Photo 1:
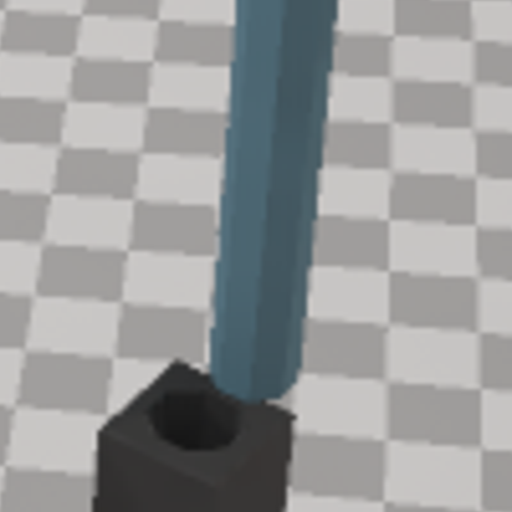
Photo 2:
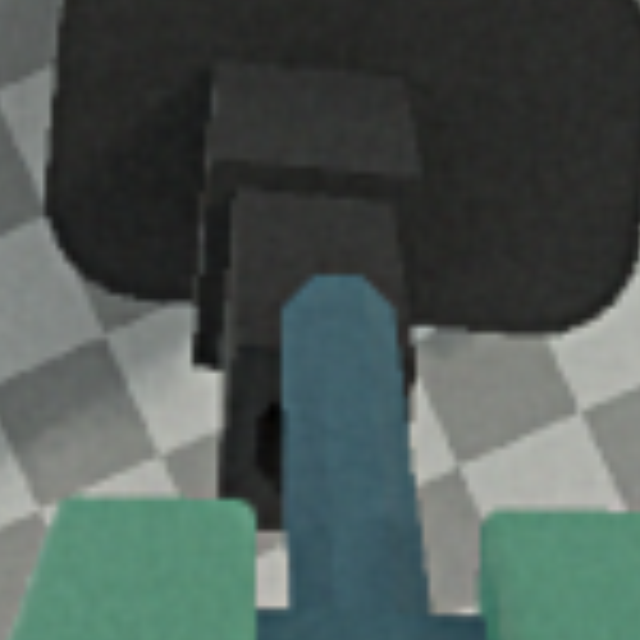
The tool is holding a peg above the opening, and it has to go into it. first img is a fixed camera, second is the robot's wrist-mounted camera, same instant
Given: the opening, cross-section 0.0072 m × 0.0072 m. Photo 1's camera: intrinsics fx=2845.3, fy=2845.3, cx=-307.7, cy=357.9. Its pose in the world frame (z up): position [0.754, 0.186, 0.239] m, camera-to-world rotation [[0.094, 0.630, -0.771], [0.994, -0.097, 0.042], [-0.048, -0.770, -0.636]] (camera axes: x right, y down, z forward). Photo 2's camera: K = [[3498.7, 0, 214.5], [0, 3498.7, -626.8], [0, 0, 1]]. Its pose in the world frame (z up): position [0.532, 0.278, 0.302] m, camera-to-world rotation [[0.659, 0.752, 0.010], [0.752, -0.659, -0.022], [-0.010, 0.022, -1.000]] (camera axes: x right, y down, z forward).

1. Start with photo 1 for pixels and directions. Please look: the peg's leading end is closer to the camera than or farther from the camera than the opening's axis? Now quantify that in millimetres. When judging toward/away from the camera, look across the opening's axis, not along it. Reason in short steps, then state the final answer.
Photo 1: tip at (253, 373), opening at (197, 418)
Photo 2: tip at (337, 330), opening at (316, 445)
Let g be the gap along the axis, d the offset away from photo 1's camera, and s the offset to the right in photo 1
s ≈ 4.1 mm
In photo 1 it looks 4.0 mm out along the axis: 0.76 g + 0.65 d - 0.01 s = 4.0
In photo 2 it looks -6.7 mm out along the axis: 0.31 g - 0.89 d - 0.34 s = -6.7
Solving: g = 0.2 mm, d = 6.0 mm
Answer: Farther, 6.0 mm
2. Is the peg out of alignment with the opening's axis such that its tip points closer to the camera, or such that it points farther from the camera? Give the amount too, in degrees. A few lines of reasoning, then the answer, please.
If it were straight, the peg would be seen about 50° from end-on
It's seen about 50° from end-on
Its rear end leans 50 - 50 = 0°
Answer: 0°
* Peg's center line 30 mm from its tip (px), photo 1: (281, 63)
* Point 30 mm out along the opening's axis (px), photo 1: (223, 105)
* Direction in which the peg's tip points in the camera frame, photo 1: [0.06, 0.76, 0.64]
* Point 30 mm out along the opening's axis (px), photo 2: (327, 634)
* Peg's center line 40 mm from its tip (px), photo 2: (356, 581)
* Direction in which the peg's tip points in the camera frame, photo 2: [0.01, -0.04, 1.00]
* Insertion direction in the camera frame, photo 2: [0.01, -0.02, 1.00]
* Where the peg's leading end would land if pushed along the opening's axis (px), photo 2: (337, 329)
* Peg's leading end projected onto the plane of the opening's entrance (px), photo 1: (253, 375)
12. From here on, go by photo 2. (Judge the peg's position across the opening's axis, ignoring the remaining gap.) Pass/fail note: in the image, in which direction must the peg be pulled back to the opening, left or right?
Left
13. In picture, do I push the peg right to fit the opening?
No
